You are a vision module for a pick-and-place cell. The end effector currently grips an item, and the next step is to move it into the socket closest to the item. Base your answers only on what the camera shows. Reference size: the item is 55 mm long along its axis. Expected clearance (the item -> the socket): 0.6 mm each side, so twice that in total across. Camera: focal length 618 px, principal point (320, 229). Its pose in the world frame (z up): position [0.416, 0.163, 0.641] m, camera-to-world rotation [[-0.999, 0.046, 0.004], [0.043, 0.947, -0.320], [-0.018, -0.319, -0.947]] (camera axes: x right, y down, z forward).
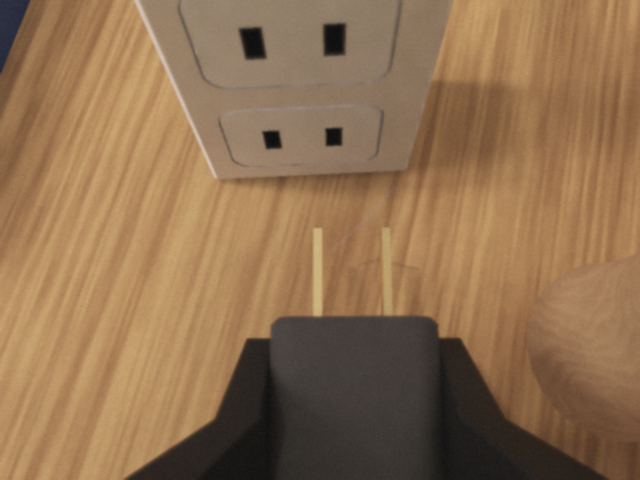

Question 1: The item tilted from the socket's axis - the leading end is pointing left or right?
Right

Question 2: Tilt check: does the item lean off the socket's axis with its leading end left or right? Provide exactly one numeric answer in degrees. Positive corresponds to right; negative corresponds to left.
+2

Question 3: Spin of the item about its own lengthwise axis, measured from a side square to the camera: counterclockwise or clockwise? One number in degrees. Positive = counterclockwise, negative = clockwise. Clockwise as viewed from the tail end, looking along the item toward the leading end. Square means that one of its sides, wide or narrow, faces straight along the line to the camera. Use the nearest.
-2

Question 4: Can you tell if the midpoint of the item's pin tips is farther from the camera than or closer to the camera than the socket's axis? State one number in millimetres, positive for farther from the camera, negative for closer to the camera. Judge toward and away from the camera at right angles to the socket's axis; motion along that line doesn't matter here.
-2.6

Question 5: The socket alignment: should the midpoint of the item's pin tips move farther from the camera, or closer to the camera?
Farther

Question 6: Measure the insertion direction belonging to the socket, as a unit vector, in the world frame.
[0.00, -1.00, 0.00]

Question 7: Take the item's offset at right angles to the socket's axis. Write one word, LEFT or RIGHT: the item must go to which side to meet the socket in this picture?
LEFT

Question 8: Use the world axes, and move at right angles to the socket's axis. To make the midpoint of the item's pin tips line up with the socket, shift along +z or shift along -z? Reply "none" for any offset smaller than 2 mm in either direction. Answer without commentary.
-z

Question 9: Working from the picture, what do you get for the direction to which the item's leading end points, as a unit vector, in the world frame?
[-0.04, -1.00, 0.09]

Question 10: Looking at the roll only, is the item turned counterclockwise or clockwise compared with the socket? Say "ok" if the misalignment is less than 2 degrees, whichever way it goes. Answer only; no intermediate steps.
ok

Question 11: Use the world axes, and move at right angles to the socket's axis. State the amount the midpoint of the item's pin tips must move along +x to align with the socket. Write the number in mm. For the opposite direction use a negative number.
+8.6

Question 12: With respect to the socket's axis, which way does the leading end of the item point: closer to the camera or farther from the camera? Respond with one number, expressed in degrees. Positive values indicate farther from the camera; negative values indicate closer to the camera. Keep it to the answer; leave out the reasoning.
-5

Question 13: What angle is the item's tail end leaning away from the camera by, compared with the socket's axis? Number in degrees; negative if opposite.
+5

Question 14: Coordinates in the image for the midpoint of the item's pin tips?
(351, 229)

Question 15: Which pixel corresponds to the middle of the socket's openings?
(303, 138)

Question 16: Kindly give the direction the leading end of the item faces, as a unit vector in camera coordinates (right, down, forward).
[0.00, -0.97, 0.24]

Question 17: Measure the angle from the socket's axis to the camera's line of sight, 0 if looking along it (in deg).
63 degrees

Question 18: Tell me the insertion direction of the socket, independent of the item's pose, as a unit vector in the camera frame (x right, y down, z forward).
[-0.04, -0.95, 0.32]

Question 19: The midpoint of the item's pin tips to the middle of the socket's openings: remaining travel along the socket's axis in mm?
21.2 mm

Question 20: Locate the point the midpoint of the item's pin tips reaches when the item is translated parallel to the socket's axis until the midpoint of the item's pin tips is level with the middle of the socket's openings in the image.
(345, 130)

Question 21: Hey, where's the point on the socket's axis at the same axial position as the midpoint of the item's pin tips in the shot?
(306, 236)
